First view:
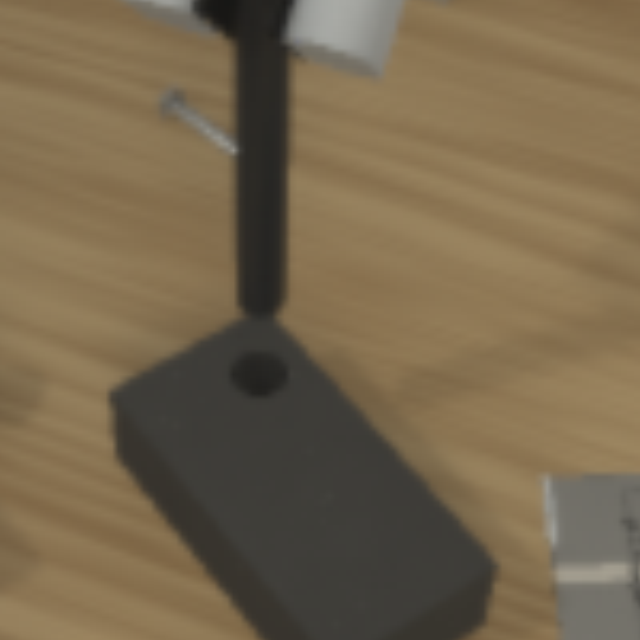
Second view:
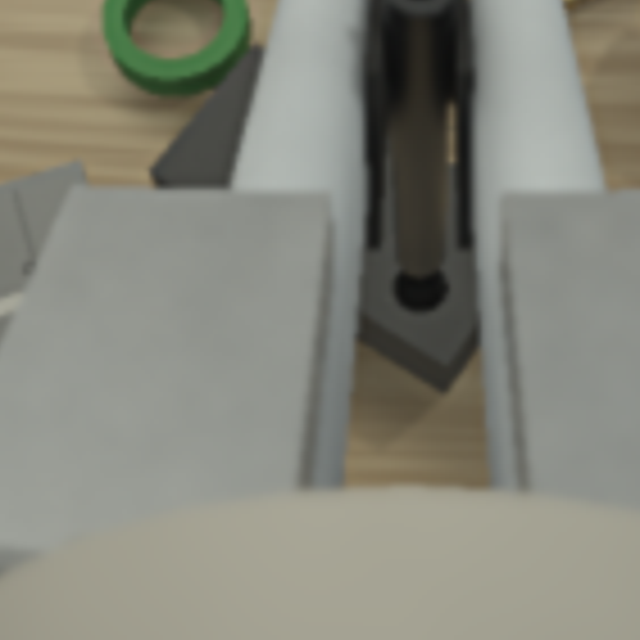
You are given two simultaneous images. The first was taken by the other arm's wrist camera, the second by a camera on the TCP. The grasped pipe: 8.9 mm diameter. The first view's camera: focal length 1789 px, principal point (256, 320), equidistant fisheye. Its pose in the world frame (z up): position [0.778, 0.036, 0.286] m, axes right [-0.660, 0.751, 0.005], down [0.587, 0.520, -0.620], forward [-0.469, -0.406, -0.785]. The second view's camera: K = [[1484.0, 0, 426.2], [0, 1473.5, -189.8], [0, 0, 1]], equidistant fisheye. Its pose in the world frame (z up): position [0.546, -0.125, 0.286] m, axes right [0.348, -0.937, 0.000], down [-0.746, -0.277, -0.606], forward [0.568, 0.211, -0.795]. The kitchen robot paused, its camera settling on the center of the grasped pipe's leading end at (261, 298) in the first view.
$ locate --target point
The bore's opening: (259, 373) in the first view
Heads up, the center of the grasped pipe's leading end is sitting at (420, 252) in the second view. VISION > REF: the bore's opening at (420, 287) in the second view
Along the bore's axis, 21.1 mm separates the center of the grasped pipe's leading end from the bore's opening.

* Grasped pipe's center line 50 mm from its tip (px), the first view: (262, 93)
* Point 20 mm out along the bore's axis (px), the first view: (259, 305)
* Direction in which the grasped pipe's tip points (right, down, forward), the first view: [0.00, 0.62, 0.78]
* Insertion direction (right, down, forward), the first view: [-0.01, 0.62, 0.78]
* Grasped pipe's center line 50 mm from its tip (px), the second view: (420, 132)
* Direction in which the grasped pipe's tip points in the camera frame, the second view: [0.00, 0.61, 0.79]
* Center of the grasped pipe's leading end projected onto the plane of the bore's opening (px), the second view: (420, 290)
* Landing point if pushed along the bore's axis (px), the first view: (260, 370)
